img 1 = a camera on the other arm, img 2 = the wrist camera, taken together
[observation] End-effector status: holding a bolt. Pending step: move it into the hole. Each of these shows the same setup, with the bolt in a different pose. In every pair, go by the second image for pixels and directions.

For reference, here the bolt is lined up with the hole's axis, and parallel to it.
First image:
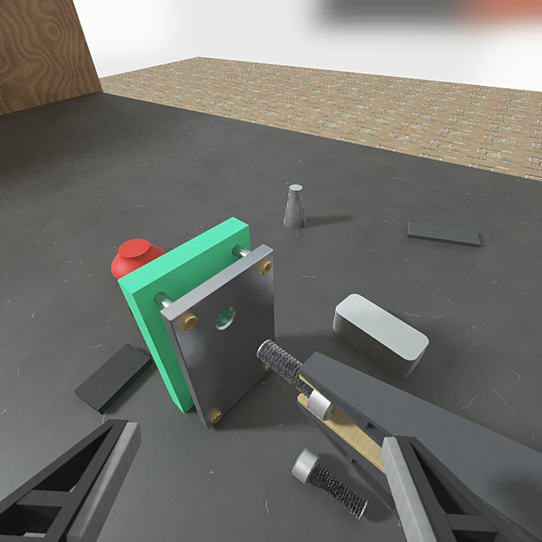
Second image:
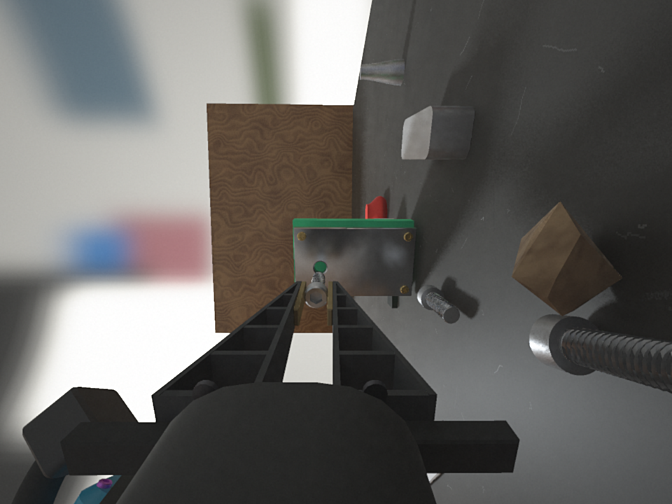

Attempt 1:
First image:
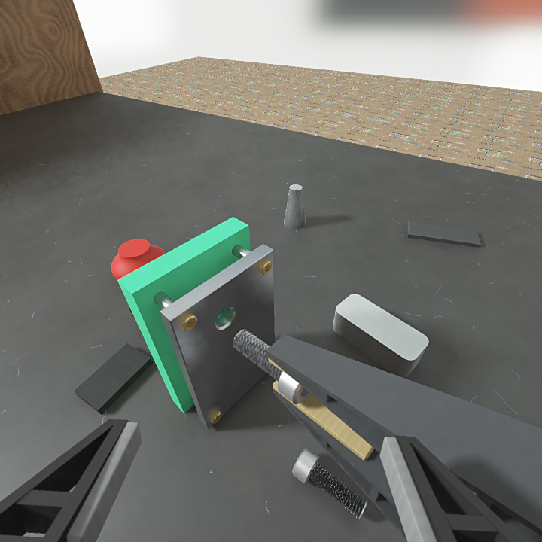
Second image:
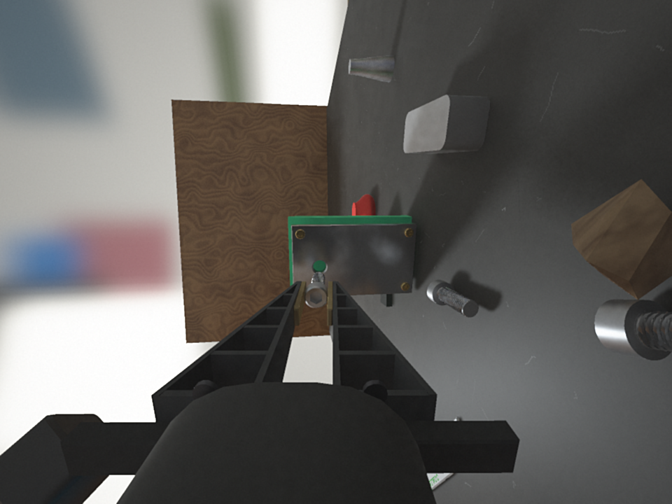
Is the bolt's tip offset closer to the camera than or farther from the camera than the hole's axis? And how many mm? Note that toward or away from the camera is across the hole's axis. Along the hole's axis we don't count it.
3 mm farther
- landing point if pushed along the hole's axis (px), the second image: (317, 271)

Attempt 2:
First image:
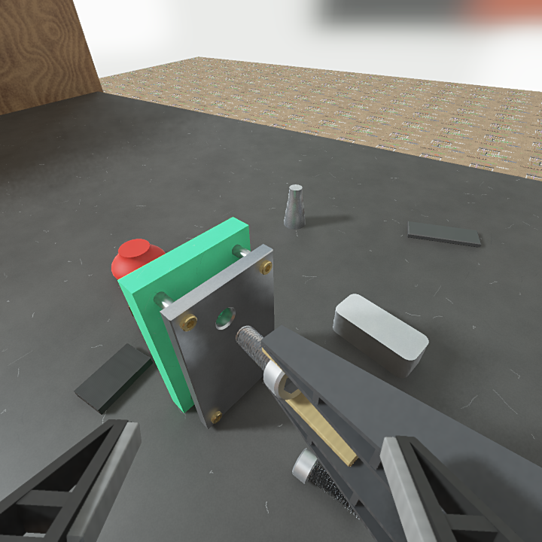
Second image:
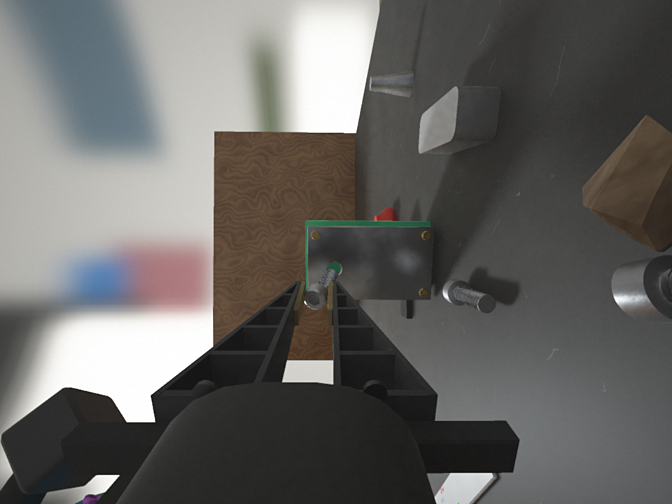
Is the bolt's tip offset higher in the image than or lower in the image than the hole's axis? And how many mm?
1 mm lower
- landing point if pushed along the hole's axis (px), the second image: (332, 270)

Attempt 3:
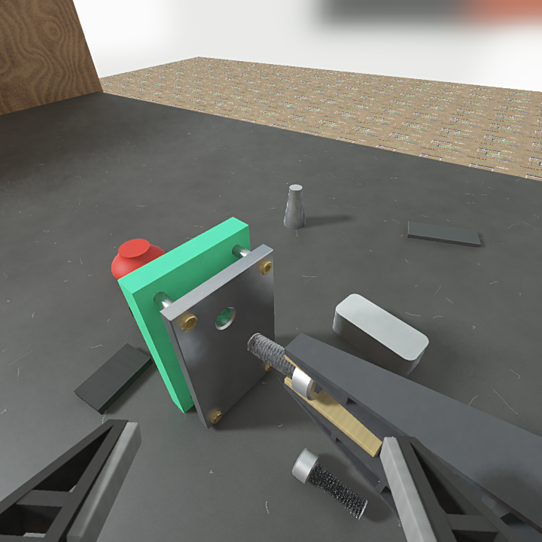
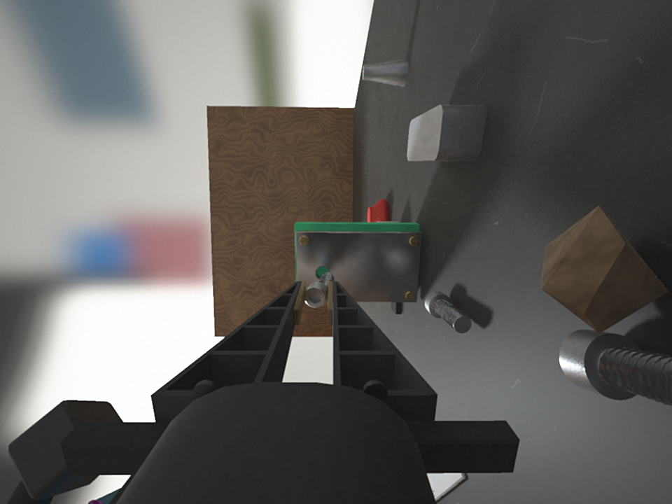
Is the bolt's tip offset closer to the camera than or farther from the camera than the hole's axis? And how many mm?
2 mm closer
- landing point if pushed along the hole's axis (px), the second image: (328, 271)
